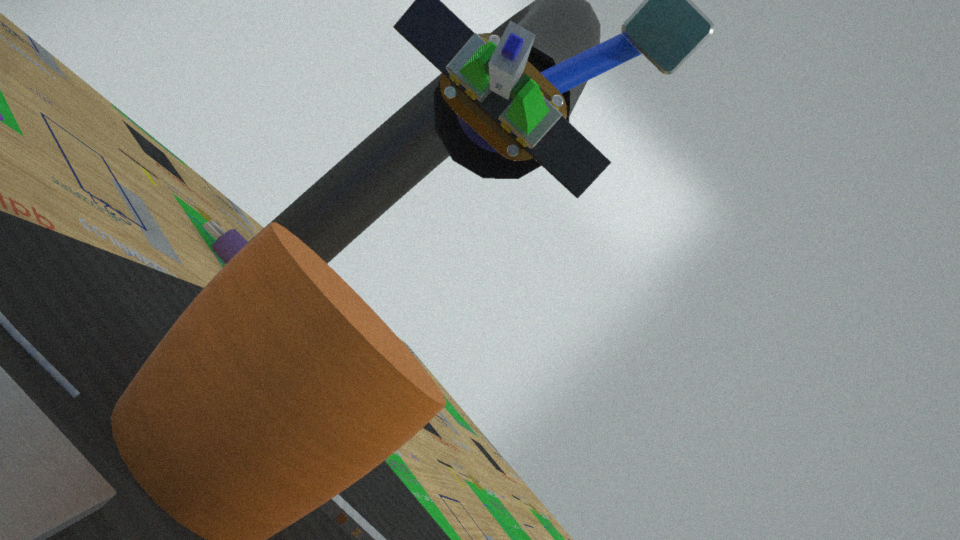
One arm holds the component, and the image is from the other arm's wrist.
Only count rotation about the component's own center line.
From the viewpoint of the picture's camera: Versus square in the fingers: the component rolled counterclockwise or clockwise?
counterclockwise

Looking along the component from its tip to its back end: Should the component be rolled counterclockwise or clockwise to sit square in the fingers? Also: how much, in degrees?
clockwise, 14 degrees

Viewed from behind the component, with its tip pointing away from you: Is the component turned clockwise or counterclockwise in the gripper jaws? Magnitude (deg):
clockwise, 14 degrees
